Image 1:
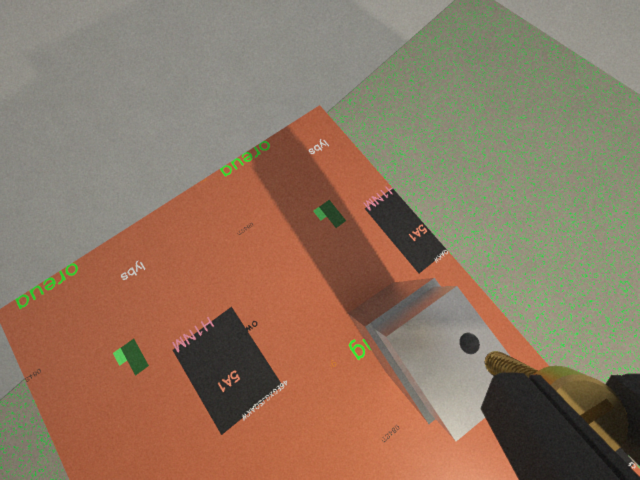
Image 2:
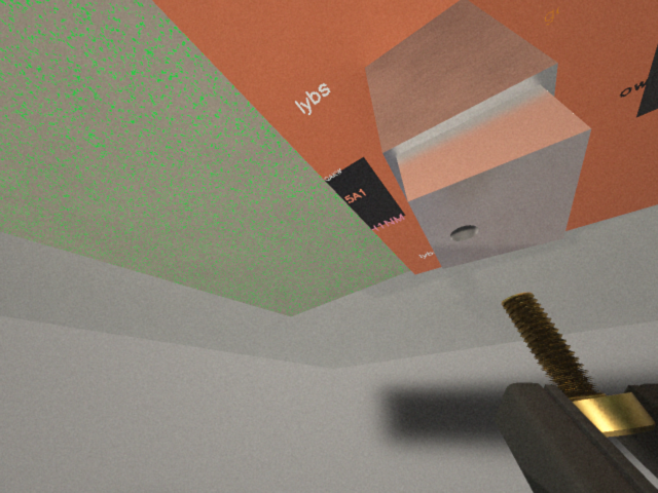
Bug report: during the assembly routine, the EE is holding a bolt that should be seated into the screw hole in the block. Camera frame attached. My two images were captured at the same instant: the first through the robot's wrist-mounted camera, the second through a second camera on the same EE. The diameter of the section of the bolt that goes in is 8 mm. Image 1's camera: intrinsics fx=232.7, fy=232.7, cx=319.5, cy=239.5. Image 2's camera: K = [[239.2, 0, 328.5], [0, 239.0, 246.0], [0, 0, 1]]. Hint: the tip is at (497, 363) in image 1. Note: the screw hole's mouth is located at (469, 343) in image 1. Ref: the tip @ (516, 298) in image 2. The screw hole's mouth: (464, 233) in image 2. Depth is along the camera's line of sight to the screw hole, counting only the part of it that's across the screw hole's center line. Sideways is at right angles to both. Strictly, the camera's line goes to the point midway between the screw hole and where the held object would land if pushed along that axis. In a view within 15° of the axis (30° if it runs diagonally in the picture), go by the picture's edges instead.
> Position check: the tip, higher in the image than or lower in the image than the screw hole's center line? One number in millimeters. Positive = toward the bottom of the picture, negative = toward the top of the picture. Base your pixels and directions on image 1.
3.3
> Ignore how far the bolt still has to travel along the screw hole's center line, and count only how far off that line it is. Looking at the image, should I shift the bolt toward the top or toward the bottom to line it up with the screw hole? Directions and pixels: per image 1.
Shift it toward the top of the image.
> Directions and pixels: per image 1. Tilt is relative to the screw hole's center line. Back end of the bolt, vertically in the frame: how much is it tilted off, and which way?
6°, down
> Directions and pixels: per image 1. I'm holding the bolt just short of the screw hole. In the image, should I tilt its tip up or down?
Down
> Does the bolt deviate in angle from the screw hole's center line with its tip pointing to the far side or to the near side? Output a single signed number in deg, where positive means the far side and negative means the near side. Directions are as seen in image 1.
6
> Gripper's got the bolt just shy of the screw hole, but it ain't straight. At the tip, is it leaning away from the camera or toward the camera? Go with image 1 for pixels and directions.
Away
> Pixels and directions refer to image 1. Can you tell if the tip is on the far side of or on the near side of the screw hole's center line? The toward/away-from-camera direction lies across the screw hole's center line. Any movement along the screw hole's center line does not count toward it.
Near side
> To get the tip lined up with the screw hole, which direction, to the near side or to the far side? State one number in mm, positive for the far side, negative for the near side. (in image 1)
5.3
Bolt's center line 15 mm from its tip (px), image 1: (533, 385)
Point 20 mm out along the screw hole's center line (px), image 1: (507, 356)
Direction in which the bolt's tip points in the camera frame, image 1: [0.12, 0.15, 0.98]
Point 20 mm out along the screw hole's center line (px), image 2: (486, 289)
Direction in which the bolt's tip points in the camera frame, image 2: [-0.12, -0.78, 0.62]
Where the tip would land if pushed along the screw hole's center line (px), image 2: (484, 231)
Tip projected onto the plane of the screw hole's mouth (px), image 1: (455, 346)
